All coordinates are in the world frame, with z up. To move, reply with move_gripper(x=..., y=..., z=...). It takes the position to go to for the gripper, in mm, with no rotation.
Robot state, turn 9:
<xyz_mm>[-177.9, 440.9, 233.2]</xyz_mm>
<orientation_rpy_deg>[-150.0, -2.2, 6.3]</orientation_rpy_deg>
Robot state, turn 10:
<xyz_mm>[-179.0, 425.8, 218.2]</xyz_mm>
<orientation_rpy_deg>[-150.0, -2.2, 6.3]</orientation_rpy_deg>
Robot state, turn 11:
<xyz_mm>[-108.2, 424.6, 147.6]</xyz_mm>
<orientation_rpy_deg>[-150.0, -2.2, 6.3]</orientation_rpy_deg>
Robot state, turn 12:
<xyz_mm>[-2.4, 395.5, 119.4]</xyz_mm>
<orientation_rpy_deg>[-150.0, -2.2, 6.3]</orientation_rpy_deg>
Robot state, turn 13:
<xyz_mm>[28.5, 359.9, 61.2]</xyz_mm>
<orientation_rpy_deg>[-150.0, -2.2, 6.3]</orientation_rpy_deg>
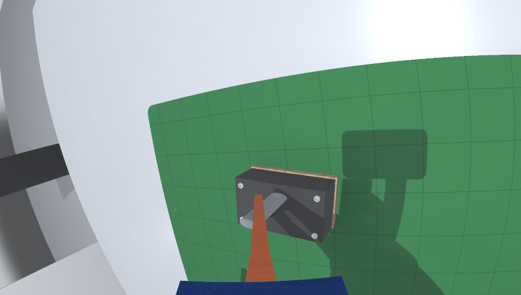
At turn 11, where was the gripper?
[-108.2, 424.6, 147.6]
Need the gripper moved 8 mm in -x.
move_gripper(x=20.5, y=359.9, z=61.2)
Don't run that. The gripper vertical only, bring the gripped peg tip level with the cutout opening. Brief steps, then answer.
Now at [28.5, 359.9, 61.2]
Move by [0.0, 0.0, -7.5]
x: 28.5 + 0.0 = 28.5
y: 359.9 + 0.0 = 359.9
z: 61.2 - 7.5 = 53.7
Answer: move_gripper(x=28.5, y=359.9, z=53.7)
